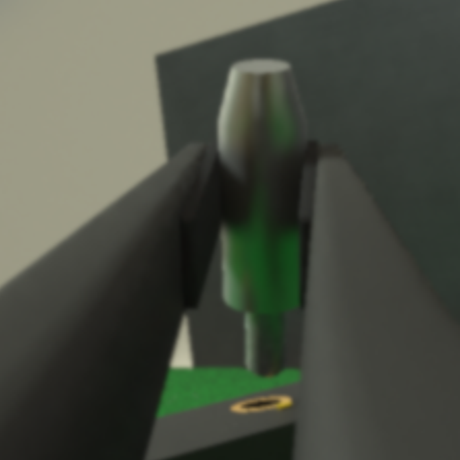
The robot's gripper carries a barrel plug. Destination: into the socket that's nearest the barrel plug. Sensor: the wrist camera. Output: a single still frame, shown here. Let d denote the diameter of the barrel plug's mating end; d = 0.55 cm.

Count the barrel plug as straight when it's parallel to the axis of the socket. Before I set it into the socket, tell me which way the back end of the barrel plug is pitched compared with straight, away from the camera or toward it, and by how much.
Toward the camera by 21°
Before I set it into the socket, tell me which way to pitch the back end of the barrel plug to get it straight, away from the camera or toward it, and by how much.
Away from the camera by 21°
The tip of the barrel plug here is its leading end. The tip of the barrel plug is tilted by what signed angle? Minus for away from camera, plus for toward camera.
-21°
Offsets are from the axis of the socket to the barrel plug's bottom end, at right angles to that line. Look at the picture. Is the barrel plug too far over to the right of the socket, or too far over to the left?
right
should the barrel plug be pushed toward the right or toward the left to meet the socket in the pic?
toward the left
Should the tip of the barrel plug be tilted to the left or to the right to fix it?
The tip should be tilted to the right.
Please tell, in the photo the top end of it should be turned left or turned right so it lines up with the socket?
left
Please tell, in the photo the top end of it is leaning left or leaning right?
right
